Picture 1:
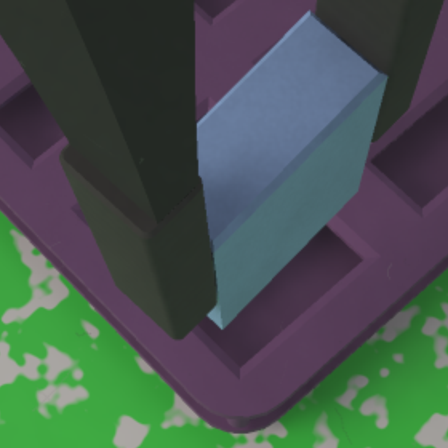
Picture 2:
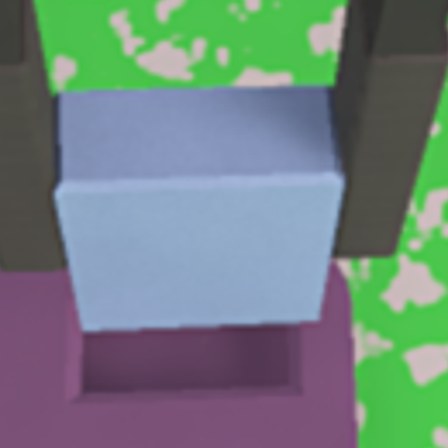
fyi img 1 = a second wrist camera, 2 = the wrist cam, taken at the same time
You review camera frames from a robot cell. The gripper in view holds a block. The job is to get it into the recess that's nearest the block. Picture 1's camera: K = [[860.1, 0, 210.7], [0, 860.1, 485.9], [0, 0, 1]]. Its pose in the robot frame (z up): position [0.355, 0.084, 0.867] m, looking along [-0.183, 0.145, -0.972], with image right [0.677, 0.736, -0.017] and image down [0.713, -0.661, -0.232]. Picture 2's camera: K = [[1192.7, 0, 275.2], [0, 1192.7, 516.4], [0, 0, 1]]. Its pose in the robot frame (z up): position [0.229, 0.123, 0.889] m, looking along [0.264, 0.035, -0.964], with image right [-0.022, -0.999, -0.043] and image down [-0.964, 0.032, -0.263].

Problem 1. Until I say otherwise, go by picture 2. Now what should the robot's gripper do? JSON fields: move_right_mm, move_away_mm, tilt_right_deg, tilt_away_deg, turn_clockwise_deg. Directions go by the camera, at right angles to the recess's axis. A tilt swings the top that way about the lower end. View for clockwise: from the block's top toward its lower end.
{"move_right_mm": -4.4, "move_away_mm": 2.1, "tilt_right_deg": -6, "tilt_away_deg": -2, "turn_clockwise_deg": 3}

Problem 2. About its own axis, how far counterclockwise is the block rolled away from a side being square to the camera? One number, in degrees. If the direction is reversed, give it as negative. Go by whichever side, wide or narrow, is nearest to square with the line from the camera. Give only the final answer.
3
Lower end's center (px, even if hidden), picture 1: (260, 235)
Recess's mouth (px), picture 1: (277, 284)
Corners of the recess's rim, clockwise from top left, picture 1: (187, 313), (312, 206), (366, 255), (240, 366)
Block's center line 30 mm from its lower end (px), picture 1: (262, 141)
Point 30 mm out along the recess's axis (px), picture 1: (288, 196)
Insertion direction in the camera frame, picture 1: [0.02, 0.23, 0.97]
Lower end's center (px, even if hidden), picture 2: (198, 284)
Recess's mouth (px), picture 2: (183, 344)
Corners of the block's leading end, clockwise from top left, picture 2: (87, 252), (302, 243), (310, 318), (89, 327)
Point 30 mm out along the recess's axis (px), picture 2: (157, 254)
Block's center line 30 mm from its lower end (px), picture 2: (197, 153)
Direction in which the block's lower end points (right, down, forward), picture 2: [-0.06, 0.32, 0.94]
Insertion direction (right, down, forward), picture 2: [0.04, 0.26, 0.96]
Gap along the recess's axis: 22.6 mm
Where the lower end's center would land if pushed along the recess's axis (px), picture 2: (213, 349)
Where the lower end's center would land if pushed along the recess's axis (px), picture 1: (255, 296)

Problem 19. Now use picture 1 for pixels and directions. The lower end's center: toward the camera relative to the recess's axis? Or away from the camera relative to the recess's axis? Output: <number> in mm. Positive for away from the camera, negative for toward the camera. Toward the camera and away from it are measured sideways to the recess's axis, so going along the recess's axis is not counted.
-2.9

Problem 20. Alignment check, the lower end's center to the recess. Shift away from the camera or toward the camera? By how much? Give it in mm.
Away, 2.9 mm

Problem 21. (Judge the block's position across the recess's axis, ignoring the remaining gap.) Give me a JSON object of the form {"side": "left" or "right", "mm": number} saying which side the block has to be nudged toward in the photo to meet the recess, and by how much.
{"side": "right", "mm": 3.9}
